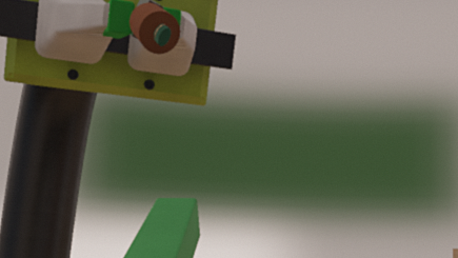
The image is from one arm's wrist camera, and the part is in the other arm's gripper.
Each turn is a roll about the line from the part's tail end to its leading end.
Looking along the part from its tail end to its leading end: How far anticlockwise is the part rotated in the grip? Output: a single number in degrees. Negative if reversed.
18
